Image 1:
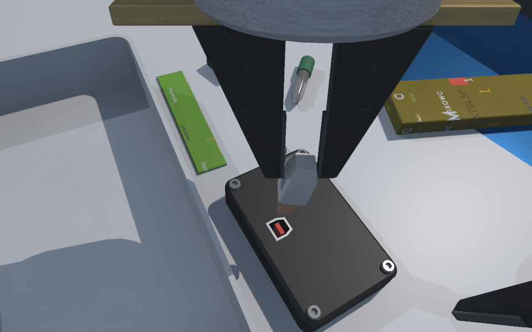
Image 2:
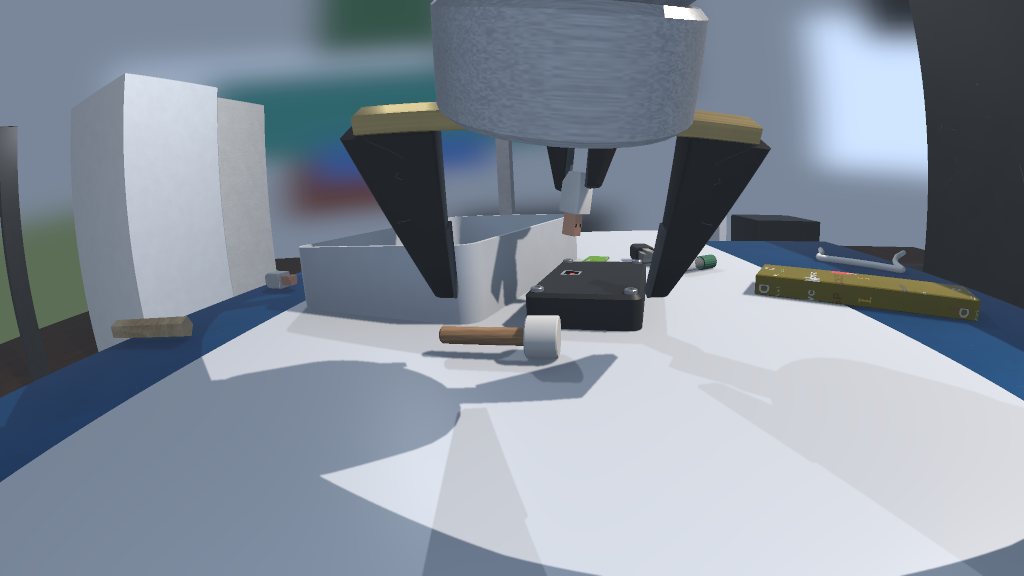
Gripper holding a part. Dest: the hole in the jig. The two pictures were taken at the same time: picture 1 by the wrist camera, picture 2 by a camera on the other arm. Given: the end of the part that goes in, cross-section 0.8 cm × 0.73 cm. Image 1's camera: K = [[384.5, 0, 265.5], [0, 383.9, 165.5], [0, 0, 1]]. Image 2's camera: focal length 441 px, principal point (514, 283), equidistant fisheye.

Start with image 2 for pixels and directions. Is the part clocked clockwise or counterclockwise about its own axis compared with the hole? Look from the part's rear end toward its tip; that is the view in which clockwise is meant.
Clockwise
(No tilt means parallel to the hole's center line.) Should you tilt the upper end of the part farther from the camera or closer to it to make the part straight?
farther
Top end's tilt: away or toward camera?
toward
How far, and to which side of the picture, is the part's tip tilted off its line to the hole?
9° to the left
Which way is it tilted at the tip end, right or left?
left
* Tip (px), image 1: (285, 207)
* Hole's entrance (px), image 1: (279, 227)
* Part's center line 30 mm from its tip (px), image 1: (303, 167)
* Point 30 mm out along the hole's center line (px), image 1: (286, 198)
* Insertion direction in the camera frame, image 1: [-0.06, 0.56, 0.83]
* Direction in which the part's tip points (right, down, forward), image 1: [-0.20, 0.61, 0.77]
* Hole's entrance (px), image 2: (571, 272)
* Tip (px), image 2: (571, 234)
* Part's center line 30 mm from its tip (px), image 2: (578, 179)
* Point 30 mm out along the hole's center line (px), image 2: (570, 218)
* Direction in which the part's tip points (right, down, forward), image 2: [-0.10, 0.96, 0.27]
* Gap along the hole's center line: 20.9 mm
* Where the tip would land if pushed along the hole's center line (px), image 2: (572, 272)
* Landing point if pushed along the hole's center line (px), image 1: (280, 227)
